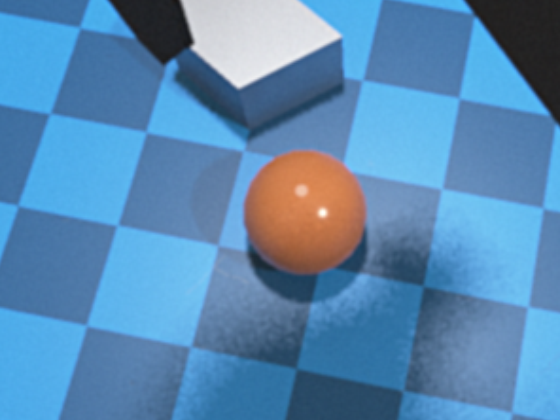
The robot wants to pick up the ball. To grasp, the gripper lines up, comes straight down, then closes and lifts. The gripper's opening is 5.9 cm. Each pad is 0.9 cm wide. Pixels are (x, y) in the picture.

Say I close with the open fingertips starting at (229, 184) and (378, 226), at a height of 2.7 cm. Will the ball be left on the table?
No.
